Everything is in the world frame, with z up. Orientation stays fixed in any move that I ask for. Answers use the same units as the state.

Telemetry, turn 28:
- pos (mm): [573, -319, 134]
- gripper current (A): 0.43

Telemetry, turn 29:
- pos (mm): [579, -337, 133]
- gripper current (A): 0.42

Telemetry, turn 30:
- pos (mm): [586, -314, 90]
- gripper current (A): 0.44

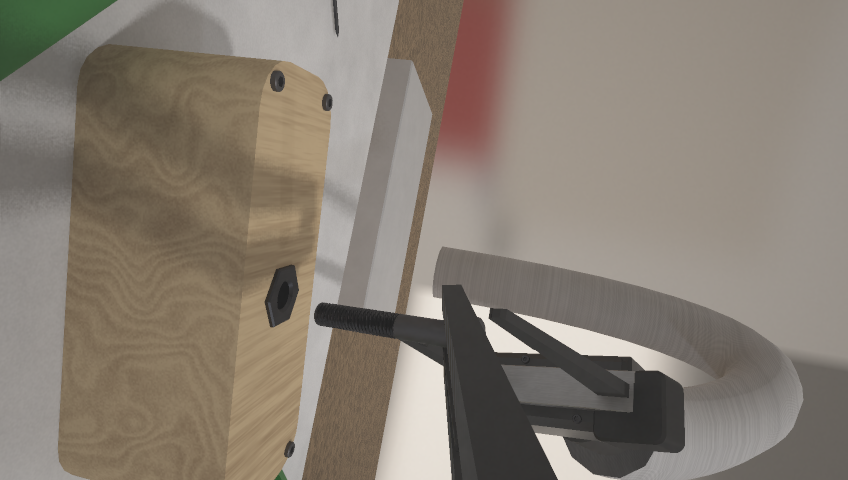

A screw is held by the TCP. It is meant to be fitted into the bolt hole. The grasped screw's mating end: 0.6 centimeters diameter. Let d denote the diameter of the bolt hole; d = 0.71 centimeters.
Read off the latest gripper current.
0.44 A
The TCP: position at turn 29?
[579, -337, 133]
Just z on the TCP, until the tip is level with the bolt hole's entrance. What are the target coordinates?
[586, -314, 80]
